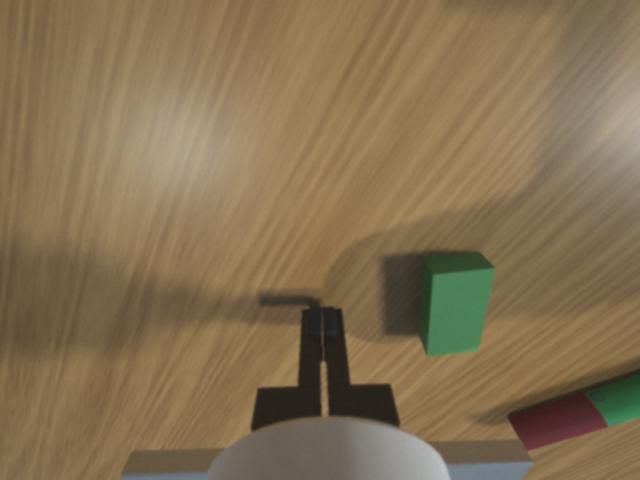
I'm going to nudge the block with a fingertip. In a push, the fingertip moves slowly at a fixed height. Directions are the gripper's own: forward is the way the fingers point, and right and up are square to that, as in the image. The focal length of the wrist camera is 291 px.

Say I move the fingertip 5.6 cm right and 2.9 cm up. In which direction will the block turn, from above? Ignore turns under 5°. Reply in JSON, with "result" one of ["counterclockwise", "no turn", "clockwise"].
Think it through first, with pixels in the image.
The push goes from (322, 320) to (472, 257).
In the image, it goes mostly right.
The center of mass is at (451, 306).
The push's line passes above the center of mass.
Pushing right, above the center of mass, turns it clockwise.
Answer: {"result": "clockwise"}
